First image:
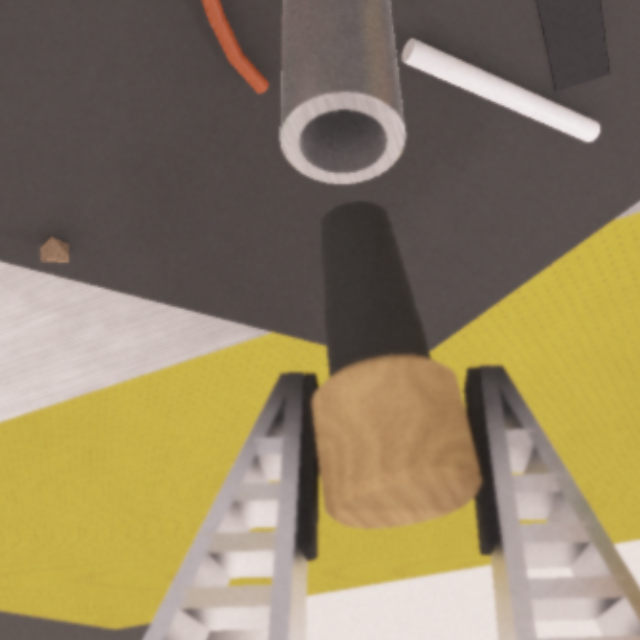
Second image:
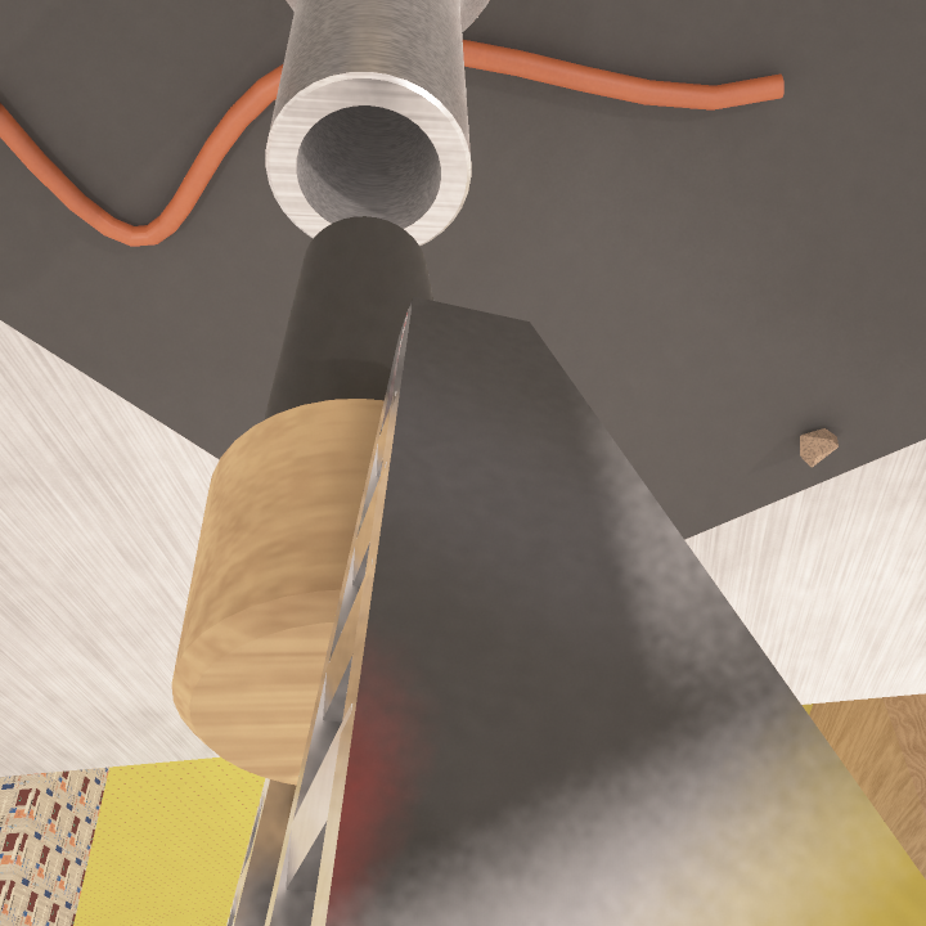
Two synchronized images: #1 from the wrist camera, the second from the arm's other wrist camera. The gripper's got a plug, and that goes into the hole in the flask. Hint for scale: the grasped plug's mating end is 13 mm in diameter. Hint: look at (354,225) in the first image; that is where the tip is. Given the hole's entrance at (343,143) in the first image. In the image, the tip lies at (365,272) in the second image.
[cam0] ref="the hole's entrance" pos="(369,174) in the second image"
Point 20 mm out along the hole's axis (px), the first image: (348,245)
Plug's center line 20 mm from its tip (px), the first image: (376,345)
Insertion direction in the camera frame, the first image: [-0.06, -0.83, 0.55]
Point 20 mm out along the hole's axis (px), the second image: (360,309)
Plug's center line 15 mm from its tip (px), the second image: (362,387)
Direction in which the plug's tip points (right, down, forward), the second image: [-0.07, -0.70, 0.71]
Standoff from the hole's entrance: 16 mm
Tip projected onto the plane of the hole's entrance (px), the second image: (372,165)
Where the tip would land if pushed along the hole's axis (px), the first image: (349,142)
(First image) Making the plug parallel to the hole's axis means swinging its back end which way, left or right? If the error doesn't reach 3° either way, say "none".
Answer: Left
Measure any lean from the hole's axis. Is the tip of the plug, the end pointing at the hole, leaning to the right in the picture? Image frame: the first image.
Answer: No
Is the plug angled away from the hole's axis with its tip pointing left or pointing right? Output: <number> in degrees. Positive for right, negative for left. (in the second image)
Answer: -1.2
